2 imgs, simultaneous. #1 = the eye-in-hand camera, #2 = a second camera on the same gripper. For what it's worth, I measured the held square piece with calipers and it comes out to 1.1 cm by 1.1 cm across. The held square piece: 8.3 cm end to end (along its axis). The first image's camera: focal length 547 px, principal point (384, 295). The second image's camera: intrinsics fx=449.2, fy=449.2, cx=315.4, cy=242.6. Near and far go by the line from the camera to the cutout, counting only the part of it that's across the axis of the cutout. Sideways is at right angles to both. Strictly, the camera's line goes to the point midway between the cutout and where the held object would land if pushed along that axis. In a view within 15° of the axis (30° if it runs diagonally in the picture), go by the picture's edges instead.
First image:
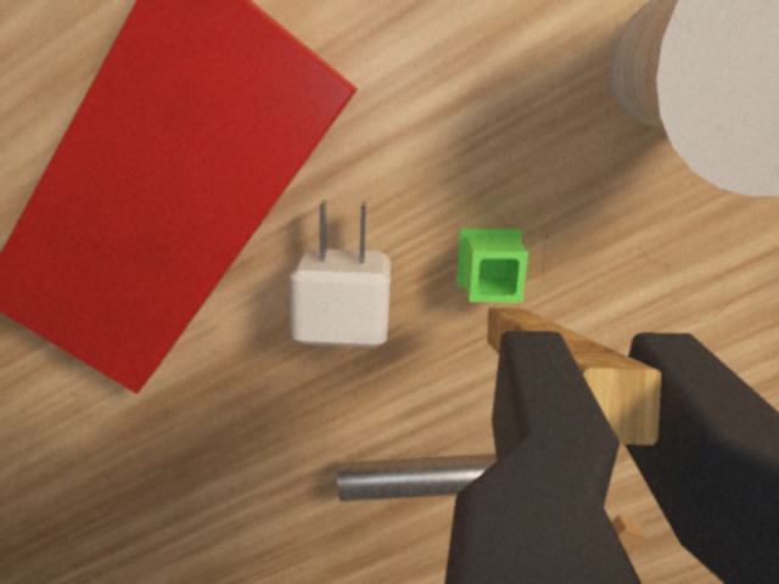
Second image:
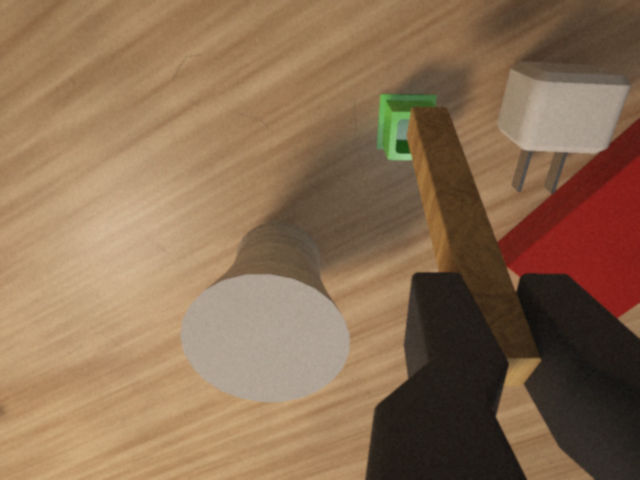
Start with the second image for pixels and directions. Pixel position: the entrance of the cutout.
(414, 136)
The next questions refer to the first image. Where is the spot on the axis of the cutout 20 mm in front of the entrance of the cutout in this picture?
(510, 301)
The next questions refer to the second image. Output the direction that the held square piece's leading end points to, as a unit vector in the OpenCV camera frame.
[0.00, -0.74, 0.68]
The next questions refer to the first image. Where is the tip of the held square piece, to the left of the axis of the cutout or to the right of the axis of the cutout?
left
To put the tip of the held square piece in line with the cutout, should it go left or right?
right
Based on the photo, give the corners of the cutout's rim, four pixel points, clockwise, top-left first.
(480, 258), (520, 258), (516, 295), (477, 295)
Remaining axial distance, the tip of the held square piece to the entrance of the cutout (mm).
16.5 mm
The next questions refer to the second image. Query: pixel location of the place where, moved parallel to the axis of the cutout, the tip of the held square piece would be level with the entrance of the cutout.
(416, 109)
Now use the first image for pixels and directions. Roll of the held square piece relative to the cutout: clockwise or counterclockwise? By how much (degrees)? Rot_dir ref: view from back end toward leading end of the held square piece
0 degrees
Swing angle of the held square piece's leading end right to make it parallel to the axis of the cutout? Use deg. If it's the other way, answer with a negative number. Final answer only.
+7
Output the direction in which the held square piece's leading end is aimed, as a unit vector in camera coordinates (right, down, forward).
[0.02, -0.08, 1.00]
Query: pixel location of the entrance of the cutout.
(498, 277)
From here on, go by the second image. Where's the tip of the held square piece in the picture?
(426, 122)
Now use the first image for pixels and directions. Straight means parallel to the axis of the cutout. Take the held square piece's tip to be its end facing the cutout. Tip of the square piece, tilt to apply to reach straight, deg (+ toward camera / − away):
16°
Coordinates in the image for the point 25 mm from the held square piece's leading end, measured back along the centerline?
(526, 340)
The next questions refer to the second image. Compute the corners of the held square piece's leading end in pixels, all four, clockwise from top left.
(411, 106), (448, 106), (440, 138), (406, 137)
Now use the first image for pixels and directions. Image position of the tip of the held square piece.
(506, 326)
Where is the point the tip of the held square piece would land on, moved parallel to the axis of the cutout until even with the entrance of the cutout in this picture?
(496, 304)
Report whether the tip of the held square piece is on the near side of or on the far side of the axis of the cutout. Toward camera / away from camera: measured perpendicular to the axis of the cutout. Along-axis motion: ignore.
far side
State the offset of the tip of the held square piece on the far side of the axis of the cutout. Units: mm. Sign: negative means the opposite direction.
+8.3
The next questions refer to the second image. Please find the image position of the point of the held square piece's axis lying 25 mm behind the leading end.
(442, 173)
